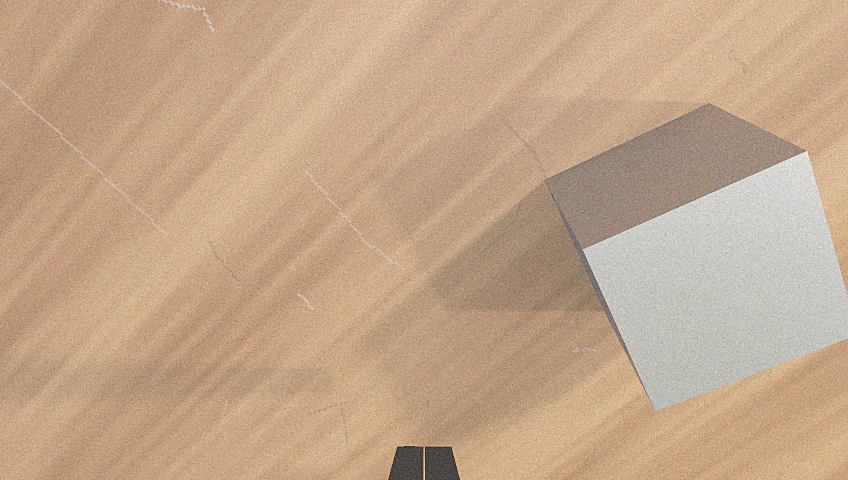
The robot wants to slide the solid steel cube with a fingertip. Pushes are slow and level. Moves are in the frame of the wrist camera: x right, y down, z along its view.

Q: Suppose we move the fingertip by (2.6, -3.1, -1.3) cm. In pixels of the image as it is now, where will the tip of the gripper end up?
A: (664, 223)

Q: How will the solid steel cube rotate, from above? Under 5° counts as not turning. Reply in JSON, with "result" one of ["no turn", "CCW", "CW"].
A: {"result": "CW"}

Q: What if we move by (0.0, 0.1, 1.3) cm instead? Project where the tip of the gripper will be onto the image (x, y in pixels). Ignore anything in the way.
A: (424, 437)
